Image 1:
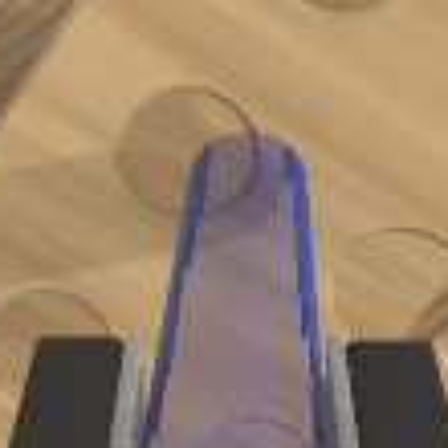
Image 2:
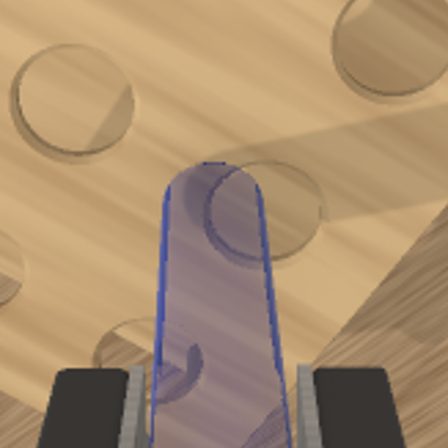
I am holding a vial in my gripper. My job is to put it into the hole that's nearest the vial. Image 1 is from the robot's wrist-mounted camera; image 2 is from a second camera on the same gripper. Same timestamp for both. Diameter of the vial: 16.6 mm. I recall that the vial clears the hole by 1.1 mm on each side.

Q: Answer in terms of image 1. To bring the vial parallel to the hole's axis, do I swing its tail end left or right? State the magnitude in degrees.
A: 2° right

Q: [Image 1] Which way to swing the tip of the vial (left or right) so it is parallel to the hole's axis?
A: left

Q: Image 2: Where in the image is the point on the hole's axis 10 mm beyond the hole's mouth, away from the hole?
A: [267, 247]

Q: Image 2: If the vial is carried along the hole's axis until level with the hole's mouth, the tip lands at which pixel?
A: [213, 199]

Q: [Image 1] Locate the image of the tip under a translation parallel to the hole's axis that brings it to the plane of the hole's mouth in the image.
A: [247, 181]

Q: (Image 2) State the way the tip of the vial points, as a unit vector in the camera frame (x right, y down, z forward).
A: [-0.01, -0.44, 0.90]

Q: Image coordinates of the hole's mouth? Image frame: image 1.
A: [185, 158]

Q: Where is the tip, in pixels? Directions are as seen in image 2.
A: [213, 204]

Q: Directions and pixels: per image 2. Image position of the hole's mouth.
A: [265, 217]

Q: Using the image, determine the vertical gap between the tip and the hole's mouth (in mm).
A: 1.6

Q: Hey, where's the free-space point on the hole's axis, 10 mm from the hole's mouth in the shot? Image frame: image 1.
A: [182, 183]

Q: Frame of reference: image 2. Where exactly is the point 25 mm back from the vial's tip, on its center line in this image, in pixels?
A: [215, 287]

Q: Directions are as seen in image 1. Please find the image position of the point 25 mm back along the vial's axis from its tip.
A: [243, 257]

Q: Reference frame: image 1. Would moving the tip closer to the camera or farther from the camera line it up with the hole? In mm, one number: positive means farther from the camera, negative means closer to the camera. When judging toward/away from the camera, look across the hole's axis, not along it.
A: -3.0

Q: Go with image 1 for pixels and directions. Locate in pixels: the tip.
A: [247, 185]
